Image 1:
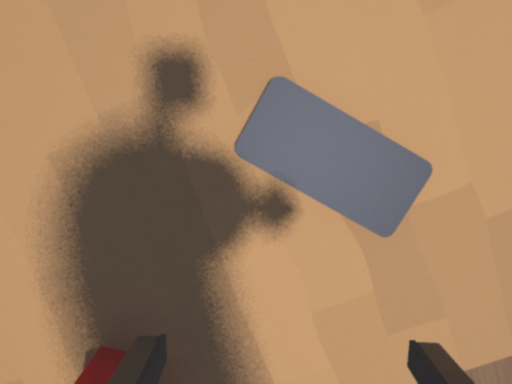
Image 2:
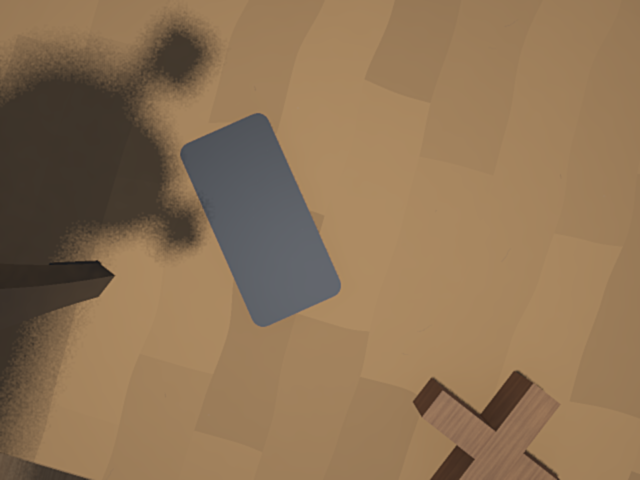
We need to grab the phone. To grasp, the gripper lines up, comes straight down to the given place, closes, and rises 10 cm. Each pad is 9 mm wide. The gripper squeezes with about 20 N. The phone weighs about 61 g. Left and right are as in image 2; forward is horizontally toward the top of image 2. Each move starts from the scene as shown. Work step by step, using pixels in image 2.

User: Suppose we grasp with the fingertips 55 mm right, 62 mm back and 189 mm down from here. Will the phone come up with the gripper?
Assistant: Open fingertips: (207, 284) and (290, 348)
Their height above the table: 5 mm
Way in: clear.
The fingers overlap it by 3 mm from their tips.
They only catch its edge, so the first finger pushes it aside.
Answer: No

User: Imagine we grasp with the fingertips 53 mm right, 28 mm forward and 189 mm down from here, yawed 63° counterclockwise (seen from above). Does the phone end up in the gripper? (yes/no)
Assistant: Open fingertips: (199, 209) and (293, 165)
Their height above the table: 4 mm
Way in: clear.
The fingers overlap it by 4 mm from their tips.
Width at the pads: 66 mm
Once gripped, the pads press on it head-on.
Weight: about 61 g
Center of mass: (261, 219), 25 mm horizontally from the middle of where it's gripped
The pads can hold that.
Answer: yes

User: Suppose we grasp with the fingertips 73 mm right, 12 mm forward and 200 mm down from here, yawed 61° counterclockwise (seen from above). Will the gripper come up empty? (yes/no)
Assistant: Open fingertips: (229, 232) and (322, 191)
Their height above the table: -7 mm
Way in: a finger hits the phone at (223, 226).
Answer: yes

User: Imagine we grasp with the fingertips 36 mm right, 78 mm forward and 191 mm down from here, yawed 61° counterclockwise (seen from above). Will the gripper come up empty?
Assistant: Open fingertips: (175, 137) and (270, 97)
Their height above the table: 3 mm
Way in: clear.
Between the pads: nothing. They close 3 mm to the side of it.
Answer: Yes

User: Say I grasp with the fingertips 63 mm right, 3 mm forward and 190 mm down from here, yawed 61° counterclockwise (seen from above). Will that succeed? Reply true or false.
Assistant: Open fingertips: (214, 243) and (309, 201)
Their height above the table: 4 mm
Way in: clear.
The fingers overlap it by 4 mm from their tips.
Width at the pads: 66 mm
Once gripped, the pads press on it head-on.
Weight: about 61 g
Center of mass: (261, 219), 2 mm horizontally from the middle of where it's gripped
The pads can hold that.
Answer: true
